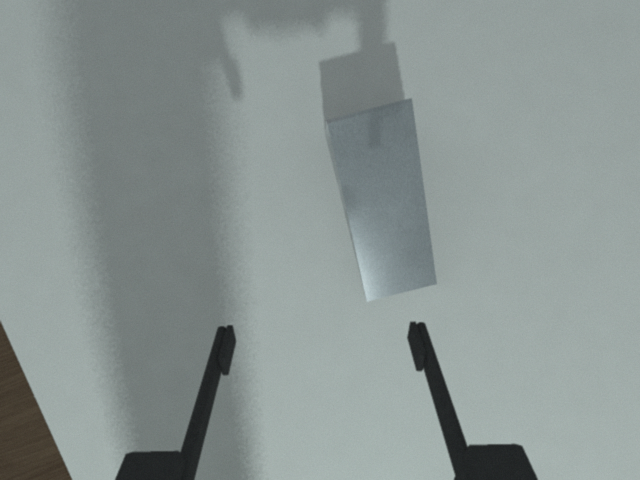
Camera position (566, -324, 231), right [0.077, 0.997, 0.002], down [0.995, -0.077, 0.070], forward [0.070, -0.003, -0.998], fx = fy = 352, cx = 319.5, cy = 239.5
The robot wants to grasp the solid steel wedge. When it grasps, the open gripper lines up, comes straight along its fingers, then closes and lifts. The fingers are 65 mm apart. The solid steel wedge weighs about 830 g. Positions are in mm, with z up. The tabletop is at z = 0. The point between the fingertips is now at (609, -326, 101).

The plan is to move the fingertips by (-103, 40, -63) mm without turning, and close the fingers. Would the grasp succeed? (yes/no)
no

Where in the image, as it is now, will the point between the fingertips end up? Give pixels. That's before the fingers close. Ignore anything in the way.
(380, 98)

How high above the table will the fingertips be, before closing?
39 mm
